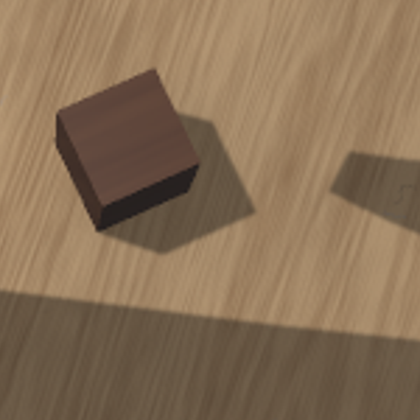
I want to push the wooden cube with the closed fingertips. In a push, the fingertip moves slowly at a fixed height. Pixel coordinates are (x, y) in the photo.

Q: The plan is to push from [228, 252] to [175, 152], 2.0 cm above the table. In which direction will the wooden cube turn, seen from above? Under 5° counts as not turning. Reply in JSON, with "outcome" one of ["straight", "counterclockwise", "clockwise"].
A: {"outcome": "counterclockwise"}
